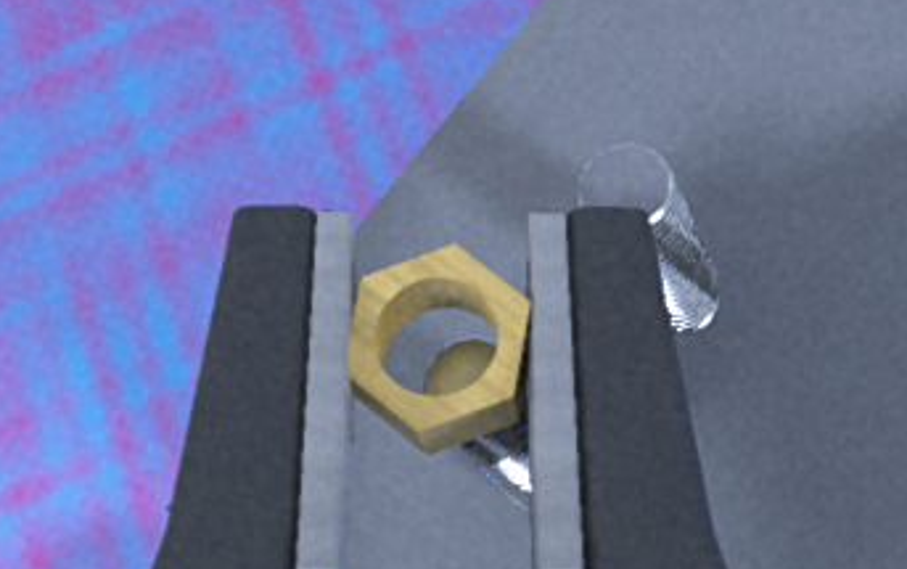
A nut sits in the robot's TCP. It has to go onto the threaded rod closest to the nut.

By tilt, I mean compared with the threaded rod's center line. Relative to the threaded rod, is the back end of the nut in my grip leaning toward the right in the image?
Yes

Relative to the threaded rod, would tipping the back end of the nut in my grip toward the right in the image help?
No

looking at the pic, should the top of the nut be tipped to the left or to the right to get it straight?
left
